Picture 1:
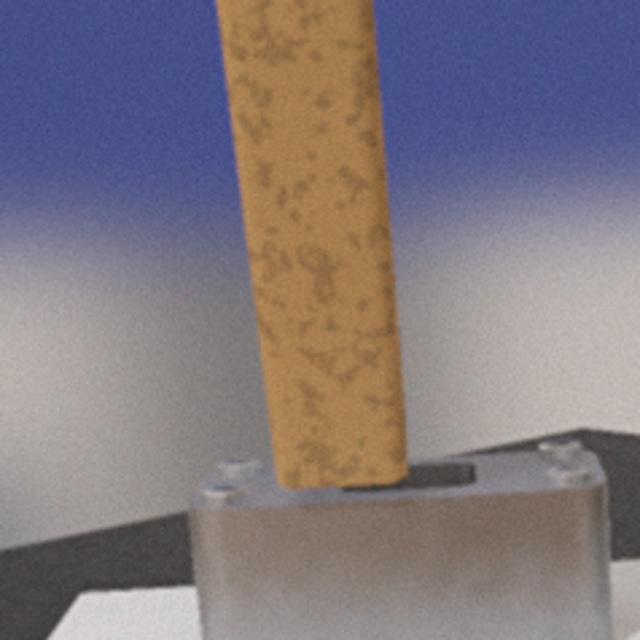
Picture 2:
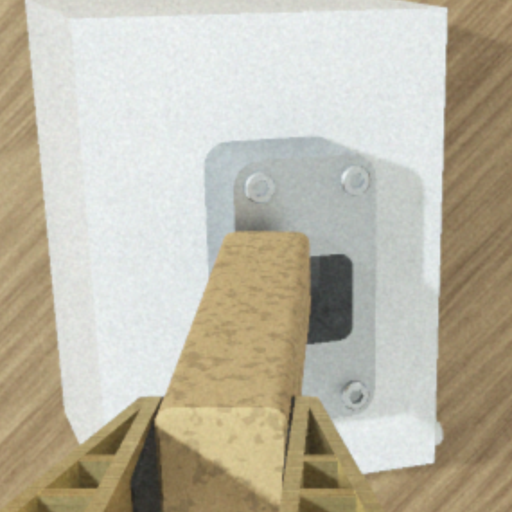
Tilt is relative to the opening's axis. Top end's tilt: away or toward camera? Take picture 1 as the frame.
toward
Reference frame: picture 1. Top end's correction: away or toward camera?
away
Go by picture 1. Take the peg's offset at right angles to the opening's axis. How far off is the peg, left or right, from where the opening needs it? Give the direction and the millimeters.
9.4 mm left
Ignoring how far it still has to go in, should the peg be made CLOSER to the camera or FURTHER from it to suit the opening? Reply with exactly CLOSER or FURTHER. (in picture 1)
FURTHER
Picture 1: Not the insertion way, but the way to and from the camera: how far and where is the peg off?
11.5 mm too close to the camera
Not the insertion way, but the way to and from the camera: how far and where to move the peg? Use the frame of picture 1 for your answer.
11.5 mm farther from the camera
